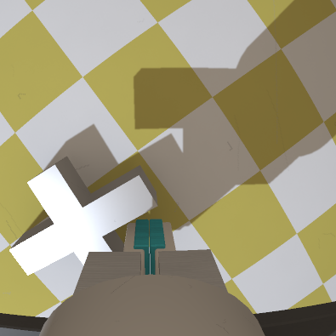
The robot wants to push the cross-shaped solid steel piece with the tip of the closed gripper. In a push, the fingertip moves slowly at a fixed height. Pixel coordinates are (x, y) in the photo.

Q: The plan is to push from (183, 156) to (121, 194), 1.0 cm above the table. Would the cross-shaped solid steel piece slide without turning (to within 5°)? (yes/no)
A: yes
